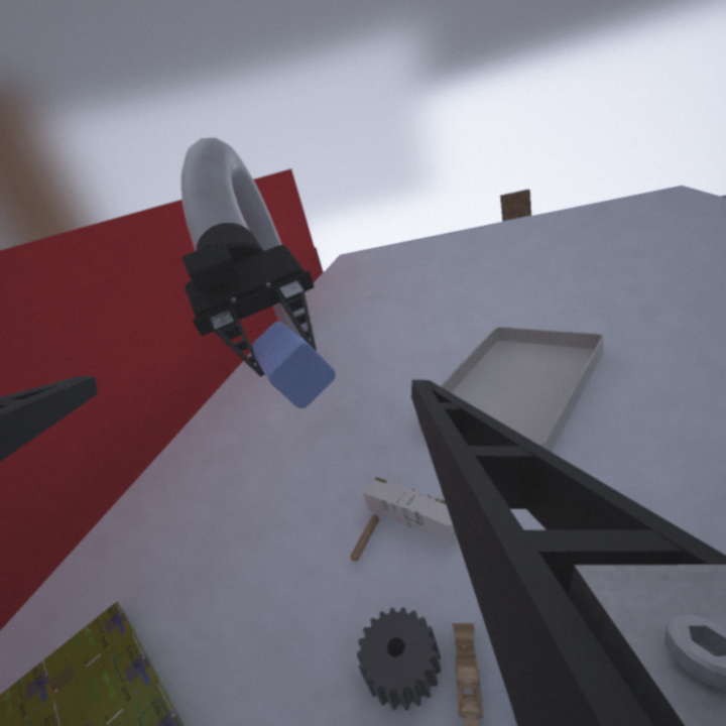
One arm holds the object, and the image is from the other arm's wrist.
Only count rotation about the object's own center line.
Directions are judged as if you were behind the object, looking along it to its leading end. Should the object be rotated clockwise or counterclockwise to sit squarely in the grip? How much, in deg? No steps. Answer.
20° counterclockwise
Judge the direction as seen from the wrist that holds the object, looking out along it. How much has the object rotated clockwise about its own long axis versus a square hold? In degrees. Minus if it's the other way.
20
